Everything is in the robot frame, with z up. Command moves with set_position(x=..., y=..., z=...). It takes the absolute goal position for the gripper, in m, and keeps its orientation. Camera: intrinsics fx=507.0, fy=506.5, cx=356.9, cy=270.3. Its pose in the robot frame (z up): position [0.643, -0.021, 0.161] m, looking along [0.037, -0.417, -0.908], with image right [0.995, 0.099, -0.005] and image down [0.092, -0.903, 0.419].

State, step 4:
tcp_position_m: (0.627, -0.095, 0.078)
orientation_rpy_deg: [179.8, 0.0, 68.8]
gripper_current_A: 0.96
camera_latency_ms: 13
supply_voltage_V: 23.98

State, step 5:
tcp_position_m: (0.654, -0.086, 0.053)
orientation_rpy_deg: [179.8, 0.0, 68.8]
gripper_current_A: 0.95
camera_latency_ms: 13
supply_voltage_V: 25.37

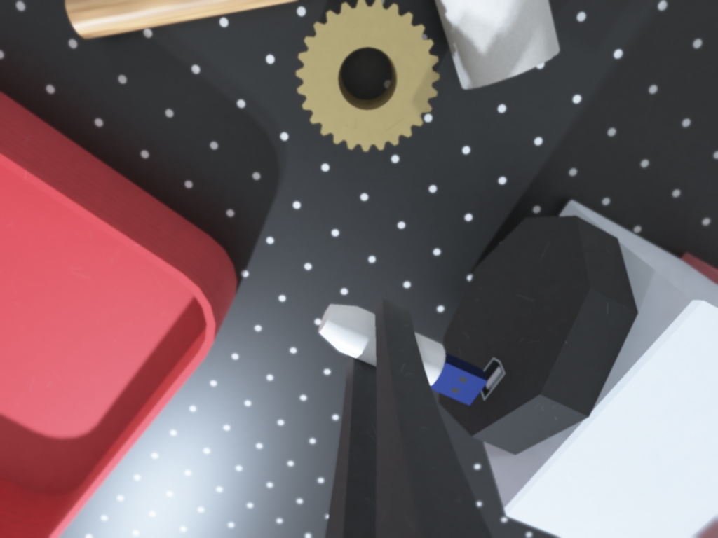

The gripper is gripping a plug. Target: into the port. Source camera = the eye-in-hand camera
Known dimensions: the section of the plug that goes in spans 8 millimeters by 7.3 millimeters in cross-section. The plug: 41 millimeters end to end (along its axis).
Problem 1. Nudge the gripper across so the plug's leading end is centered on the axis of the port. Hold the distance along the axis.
set_position(x=0.654, y=-0.086, z=0.045)

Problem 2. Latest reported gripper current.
0.95 A
